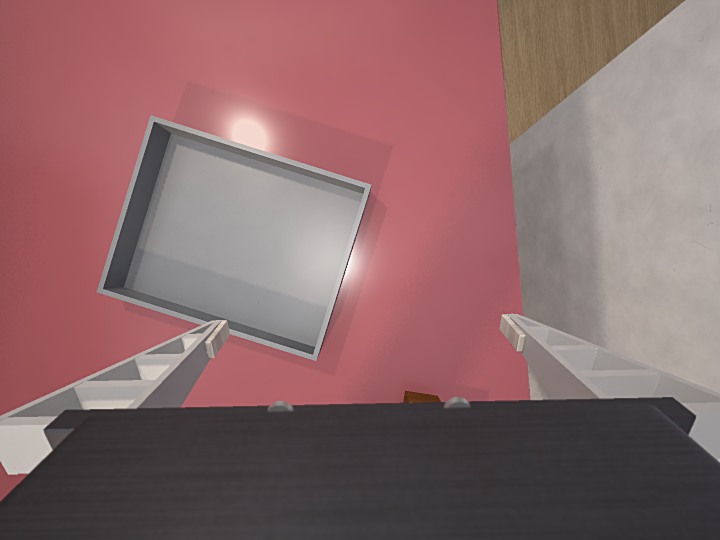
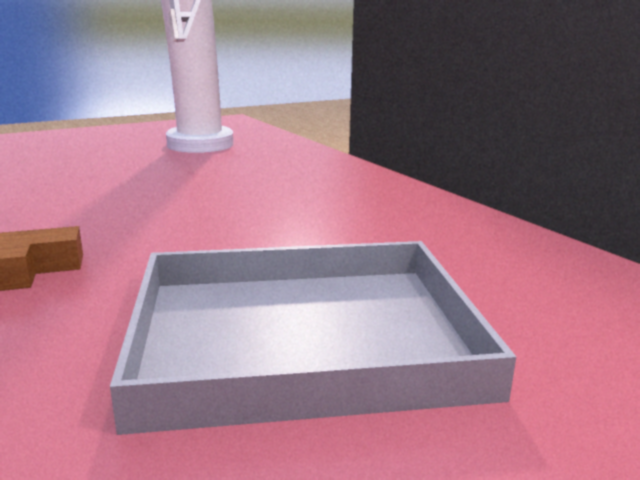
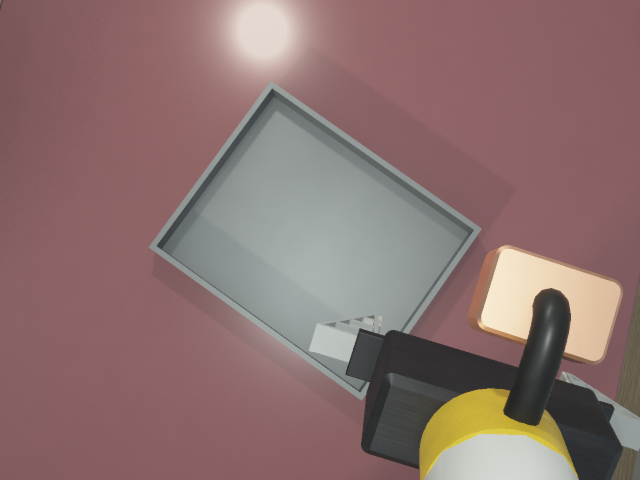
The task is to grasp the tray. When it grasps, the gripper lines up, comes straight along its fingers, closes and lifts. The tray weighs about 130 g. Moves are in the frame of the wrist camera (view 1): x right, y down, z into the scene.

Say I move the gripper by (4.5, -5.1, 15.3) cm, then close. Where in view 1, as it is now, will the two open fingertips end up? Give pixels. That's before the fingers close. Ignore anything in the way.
(355, 236) and (474, 233)

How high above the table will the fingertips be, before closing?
0.8 cm

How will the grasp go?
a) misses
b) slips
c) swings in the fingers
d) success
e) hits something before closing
e
